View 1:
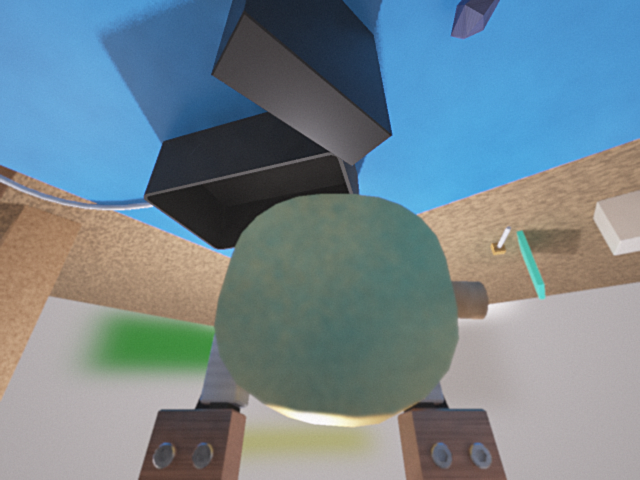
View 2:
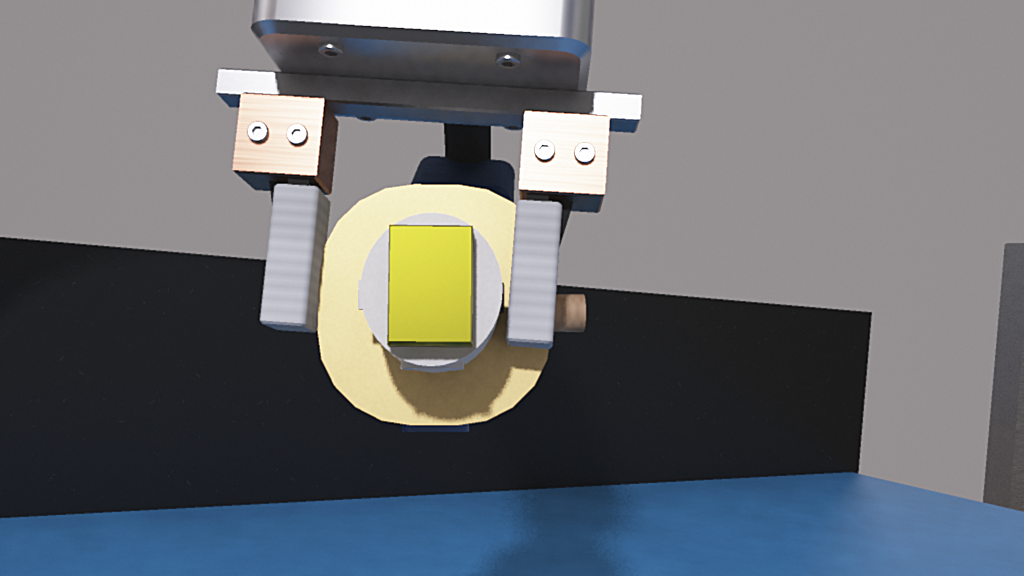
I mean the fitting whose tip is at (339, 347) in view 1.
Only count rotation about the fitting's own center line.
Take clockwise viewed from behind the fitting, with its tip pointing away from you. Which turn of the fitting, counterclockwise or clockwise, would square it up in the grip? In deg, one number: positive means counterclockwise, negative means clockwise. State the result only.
+4
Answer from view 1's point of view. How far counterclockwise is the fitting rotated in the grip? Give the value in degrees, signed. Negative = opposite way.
-4
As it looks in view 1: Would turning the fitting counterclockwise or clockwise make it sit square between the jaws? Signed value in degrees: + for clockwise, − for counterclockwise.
-4
